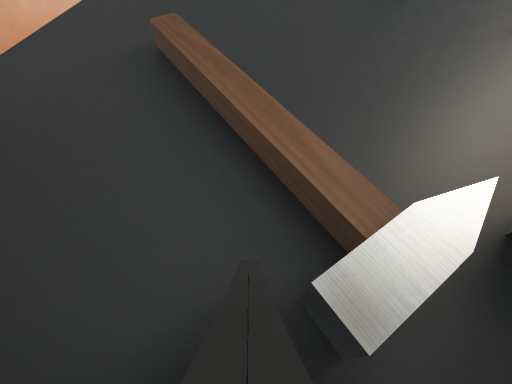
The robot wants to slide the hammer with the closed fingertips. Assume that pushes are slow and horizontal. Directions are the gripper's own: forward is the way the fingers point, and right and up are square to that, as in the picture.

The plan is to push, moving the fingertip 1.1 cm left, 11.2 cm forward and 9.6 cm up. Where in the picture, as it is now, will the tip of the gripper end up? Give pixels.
(235, 66)

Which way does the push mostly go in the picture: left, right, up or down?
up

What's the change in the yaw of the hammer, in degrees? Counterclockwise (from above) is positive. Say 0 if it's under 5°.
-13

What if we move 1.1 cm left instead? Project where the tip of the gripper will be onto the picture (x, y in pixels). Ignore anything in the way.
(221, 275)
